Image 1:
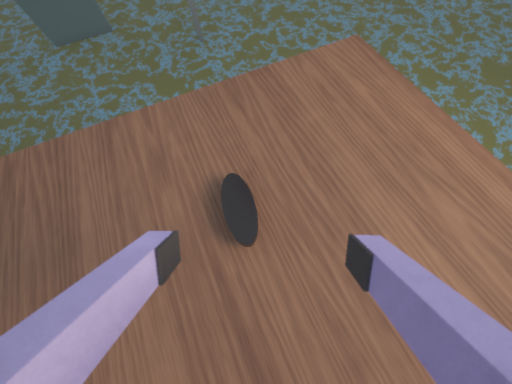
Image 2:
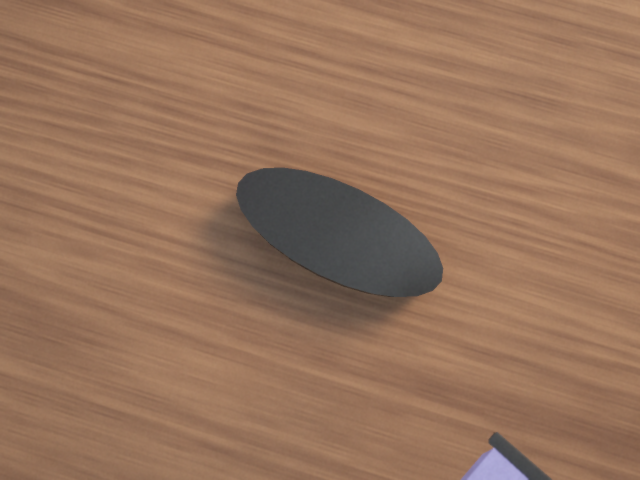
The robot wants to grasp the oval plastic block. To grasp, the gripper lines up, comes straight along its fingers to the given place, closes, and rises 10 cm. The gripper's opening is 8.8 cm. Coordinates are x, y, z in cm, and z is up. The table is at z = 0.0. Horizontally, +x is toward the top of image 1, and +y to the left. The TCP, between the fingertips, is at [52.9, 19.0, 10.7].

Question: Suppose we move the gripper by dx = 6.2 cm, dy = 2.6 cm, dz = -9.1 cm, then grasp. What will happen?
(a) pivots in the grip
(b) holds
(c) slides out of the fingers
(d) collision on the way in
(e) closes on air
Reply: b
